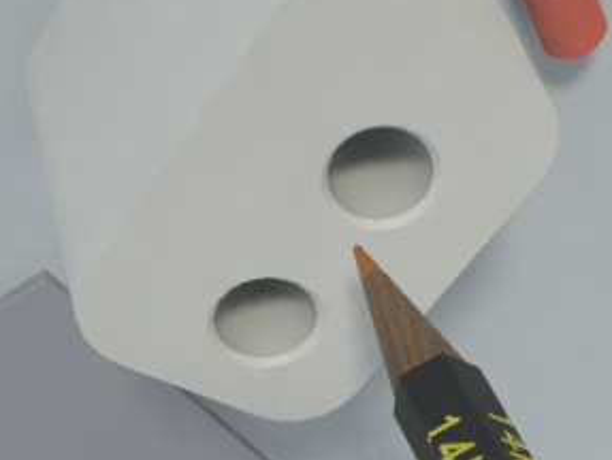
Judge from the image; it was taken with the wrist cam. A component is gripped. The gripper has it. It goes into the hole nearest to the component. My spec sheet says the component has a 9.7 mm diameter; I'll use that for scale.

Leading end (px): [357, 248]
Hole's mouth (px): [382, 179]
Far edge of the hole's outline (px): [398, 221]
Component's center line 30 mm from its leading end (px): [462, 438]
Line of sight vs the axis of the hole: 38°
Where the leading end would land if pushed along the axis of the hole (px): [333, 185]

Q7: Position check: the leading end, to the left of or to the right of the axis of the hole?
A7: Left

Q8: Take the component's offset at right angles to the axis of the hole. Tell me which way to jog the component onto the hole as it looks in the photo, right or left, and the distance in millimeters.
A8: Right, 5.3 millimeters

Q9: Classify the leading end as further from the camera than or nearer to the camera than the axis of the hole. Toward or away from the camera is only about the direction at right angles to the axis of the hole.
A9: Nearer
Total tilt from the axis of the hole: 6°
